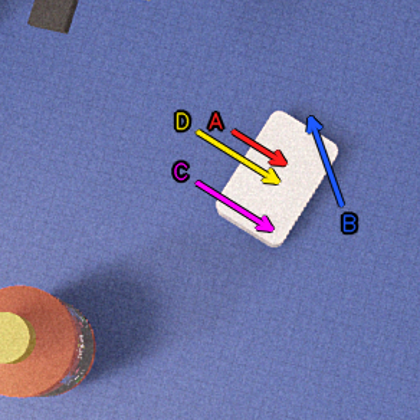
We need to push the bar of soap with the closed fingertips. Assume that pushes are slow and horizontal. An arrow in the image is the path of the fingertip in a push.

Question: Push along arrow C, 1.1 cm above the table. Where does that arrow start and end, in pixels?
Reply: From [197, 183] to [270, 228]

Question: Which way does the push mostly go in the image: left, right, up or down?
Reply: right

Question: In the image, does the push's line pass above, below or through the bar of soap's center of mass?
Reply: Below it

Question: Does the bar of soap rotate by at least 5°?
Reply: Yes
